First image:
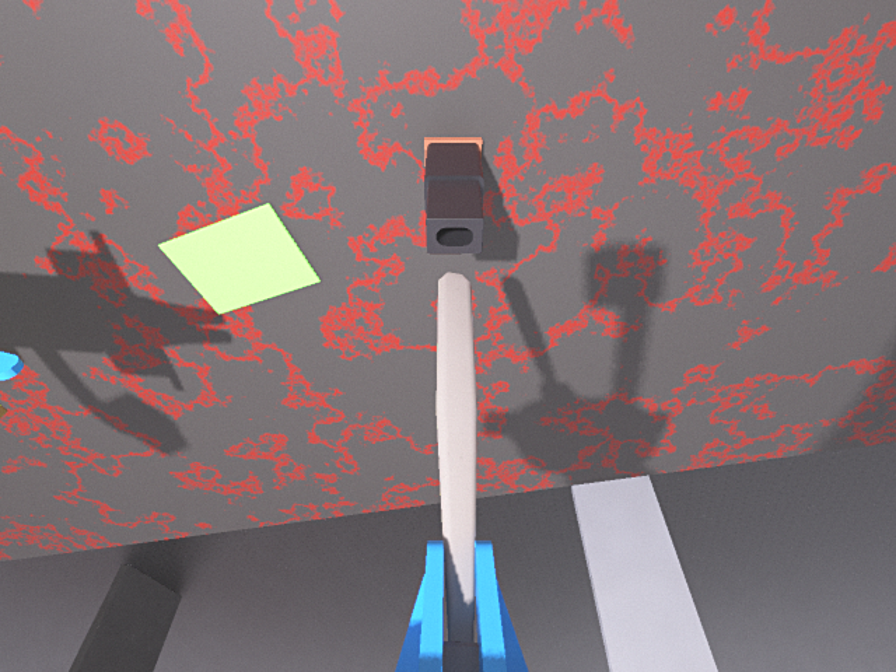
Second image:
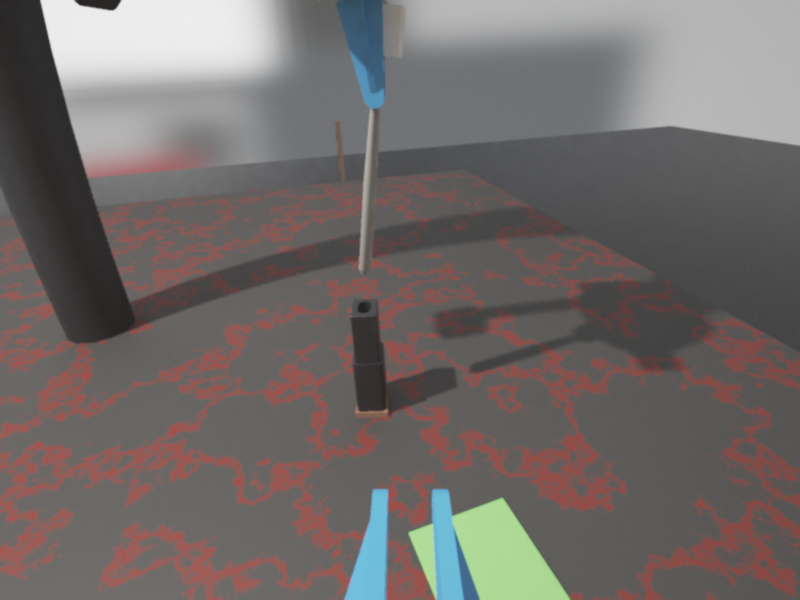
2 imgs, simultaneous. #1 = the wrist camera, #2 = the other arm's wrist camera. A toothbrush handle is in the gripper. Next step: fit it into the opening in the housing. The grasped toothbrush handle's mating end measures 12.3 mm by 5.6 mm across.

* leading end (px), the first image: (454, 276)
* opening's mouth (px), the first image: (454, 237)
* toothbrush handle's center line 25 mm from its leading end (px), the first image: (455, 327)
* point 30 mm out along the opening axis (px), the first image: (455, 280)
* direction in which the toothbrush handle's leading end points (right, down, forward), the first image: [0.00, -0.76, 0.65]
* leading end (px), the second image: (364, 272)
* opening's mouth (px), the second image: (364, 307)
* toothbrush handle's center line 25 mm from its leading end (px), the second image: (367, 234)
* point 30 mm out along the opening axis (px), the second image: (360, 264)
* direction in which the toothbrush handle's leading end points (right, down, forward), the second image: [-0.09, 0.88, 0.47]
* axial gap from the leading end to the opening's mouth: 2.44 cm
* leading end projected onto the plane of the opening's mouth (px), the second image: (367, 307)
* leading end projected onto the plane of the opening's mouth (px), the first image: (453, 242)
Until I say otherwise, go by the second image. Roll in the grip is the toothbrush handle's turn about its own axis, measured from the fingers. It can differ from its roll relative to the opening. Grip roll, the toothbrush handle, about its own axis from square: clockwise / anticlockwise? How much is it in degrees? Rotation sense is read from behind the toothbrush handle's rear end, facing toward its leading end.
13° clockwise
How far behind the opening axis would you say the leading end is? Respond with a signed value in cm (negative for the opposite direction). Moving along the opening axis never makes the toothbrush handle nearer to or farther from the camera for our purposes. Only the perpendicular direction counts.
-0.06
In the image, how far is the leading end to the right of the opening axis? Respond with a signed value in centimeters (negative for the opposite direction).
0.23
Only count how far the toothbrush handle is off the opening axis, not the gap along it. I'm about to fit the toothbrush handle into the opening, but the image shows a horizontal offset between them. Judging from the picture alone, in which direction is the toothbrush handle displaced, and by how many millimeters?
Right, 2.3 mm.
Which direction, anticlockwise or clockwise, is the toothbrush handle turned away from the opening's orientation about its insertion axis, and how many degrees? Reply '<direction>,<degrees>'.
clockwise,13
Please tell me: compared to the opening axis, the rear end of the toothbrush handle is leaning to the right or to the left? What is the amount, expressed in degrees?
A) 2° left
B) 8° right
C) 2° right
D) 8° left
B
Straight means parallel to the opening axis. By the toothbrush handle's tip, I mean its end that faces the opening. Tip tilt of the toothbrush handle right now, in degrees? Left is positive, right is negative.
+8°
